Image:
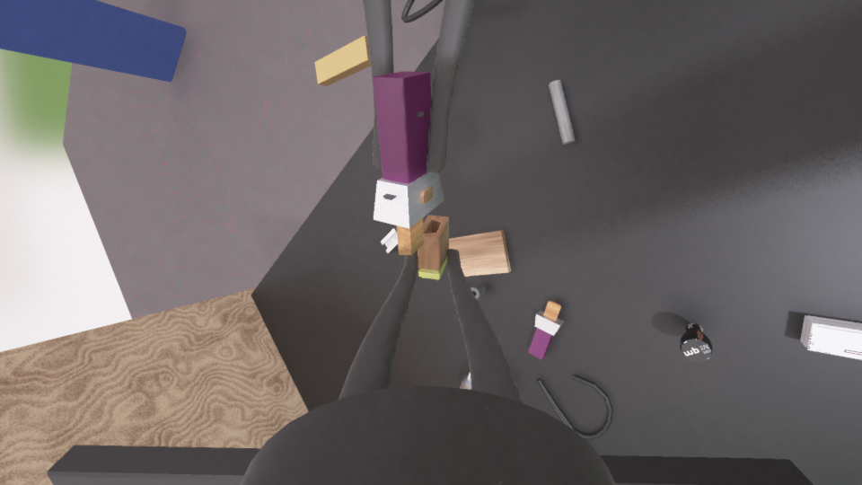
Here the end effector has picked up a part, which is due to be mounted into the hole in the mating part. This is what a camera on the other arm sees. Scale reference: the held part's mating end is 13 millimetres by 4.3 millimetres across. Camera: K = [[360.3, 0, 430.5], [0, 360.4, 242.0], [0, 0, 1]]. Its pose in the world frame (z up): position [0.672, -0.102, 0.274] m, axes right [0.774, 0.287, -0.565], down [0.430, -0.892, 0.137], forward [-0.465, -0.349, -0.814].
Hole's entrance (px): (433, 225)
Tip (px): (413, 248)
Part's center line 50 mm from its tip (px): (404, 111)
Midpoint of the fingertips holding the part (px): (407, 170)
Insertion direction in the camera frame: [0.02, 0.85, 0.52]
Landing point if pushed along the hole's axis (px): (413, 261)
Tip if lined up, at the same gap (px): (433, 214)
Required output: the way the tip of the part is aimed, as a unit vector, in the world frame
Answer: [0.15, -0.94, -0.31]
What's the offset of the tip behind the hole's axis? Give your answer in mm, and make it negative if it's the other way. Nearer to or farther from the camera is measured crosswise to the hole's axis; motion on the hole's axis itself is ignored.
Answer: -28.2
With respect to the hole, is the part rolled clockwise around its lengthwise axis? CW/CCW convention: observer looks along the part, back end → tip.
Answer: Yes
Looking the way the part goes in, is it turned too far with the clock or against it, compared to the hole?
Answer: With it
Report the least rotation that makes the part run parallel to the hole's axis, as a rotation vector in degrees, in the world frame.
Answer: [0, 0, 0]
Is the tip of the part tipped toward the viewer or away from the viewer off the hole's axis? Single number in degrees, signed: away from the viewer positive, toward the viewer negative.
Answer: -1
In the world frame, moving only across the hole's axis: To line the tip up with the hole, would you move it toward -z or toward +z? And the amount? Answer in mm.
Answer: -z, 26.2 mm
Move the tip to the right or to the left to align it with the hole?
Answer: Right
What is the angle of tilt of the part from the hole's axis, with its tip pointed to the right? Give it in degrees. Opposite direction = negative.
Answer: 0
